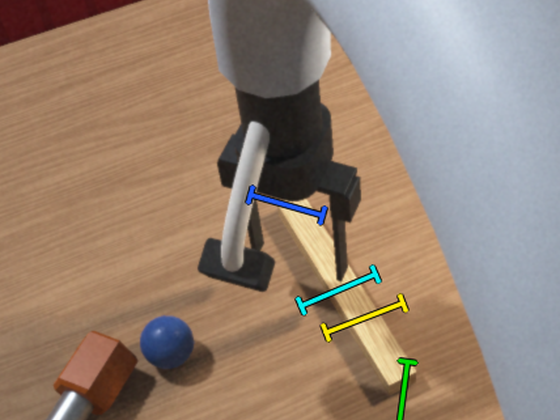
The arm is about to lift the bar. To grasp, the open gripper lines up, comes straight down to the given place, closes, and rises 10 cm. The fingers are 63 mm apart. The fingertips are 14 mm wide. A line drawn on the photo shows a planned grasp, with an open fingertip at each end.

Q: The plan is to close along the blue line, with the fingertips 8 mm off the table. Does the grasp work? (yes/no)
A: no
